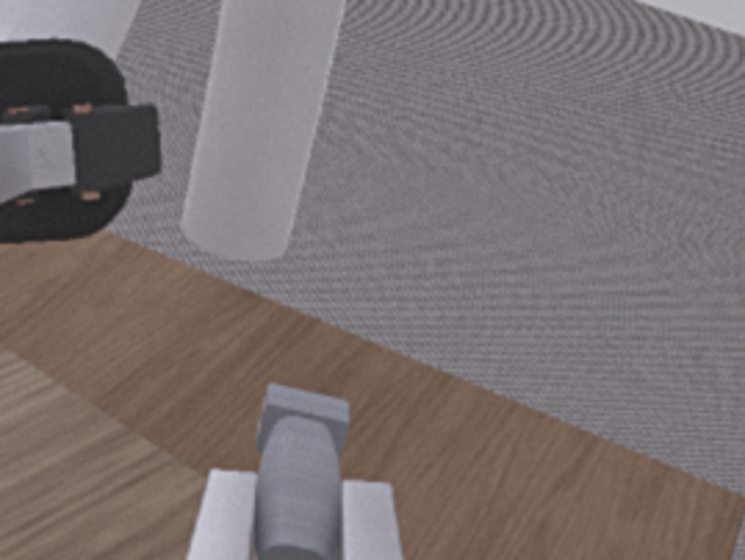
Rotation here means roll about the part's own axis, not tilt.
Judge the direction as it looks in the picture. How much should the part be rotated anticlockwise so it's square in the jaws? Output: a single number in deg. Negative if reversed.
9
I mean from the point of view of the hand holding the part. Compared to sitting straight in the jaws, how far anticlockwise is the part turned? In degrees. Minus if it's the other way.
-9
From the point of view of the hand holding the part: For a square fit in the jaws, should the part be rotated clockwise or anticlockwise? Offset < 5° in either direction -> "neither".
Anticlockwise
